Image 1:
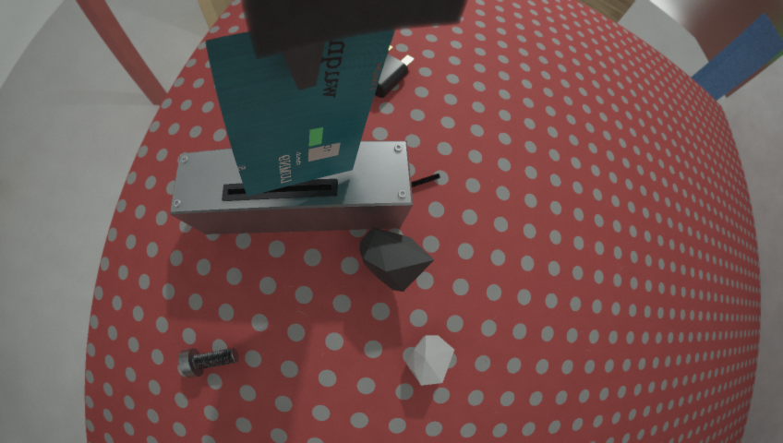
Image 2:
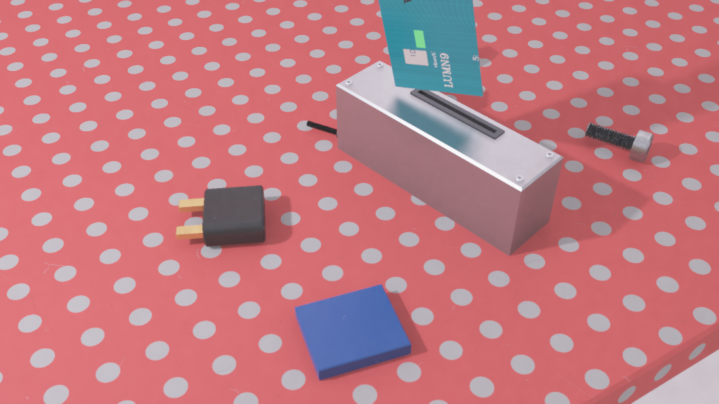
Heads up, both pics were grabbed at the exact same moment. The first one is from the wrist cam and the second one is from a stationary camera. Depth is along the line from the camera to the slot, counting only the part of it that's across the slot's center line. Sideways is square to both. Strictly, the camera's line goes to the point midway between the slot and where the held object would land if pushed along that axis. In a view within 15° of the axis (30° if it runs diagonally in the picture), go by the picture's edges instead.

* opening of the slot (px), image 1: (277, 189)
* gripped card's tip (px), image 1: (300, 182)
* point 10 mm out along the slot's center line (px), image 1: (272, 181)
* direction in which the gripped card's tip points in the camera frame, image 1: [-0.25, 0.38, 0.89]
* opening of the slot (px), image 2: (456, 110)
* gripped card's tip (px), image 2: (438, 91)
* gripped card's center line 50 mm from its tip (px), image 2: (426, 12)
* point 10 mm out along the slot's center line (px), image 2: (457, 96)
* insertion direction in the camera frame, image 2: [0.00, 0.73, 0.68]
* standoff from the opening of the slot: 7.0 mm
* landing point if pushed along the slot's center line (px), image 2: (437, 101)
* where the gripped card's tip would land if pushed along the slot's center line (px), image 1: (303, 187)
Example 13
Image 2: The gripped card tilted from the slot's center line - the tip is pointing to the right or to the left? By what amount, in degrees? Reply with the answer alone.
right, 11°
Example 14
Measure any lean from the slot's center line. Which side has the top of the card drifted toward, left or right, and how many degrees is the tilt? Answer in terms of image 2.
Left, 11°
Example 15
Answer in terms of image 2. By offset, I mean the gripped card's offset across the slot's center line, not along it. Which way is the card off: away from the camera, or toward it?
away
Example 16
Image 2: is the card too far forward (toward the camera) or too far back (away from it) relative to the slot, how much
too far back, 7.8 mm
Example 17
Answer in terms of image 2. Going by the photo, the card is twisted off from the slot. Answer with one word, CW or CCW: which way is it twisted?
CCW
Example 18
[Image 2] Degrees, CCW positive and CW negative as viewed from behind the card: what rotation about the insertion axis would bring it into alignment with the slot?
-18°
